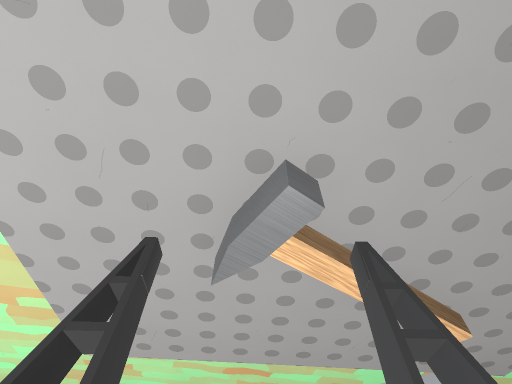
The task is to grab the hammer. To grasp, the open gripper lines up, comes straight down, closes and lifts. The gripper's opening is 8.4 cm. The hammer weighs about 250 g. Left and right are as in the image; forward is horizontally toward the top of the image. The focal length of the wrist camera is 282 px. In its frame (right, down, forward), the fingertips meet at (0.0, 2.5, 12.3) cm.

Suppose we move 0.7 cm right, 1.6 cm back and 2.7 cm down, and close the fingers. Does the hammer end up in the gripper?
Yes

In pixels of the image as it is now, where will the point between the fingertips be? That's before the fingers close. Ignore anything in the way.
(268, 229)

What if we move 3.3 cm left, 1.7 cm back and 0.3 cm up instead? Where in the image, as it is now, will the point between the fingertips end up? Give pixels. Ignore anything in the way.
(185, 276)

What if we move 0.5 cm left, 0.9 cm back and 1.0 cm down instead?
(247, 244)

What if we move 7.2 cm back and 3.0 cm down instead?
(256, 284)

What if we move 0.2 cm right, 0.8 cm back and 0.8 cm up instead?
(260, 274)
